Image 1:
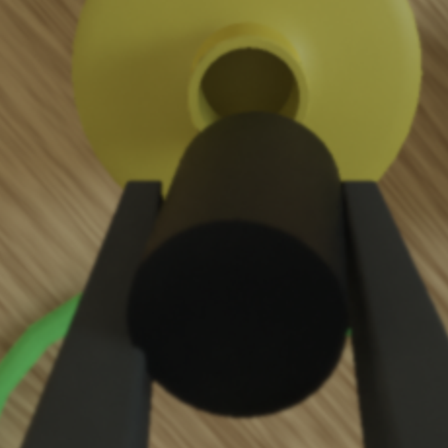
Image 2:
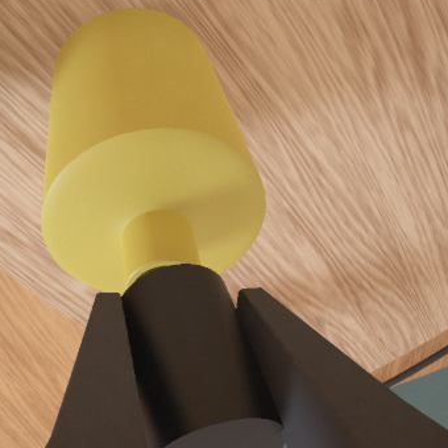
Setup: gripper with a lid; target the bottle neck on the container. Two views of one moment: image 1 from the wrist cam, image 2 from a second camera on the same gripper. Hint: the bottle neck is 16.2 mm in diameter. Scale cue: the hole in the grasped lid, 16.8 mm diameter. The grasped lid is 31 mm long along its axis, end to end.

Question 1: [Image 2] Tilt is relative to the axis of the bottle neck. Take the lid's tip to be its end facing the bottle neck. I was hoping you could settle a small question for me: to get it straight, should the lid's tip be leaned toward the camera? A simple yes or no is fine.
Yes

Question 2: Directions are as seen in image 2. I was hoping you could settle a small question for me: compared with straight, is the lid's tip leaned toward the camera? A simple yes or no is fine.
No

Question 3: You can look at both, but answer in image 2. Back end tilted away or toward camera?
toward

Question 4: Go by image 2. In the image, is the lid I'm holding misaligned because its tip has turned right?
No

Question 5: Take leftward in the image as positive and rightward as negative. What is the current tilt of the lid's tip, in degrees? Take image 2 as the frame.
6°

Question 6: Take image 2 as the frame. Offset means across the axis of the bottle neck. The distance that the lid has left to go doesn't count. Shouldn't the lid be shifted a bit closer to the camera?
No

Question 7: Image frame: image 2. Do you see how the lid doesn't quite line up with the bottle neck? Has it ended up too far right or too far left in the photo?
It's ended up too far right.

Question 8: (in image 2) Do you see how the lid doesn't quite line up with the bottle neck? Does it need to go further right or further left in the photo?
It needs to go further left.
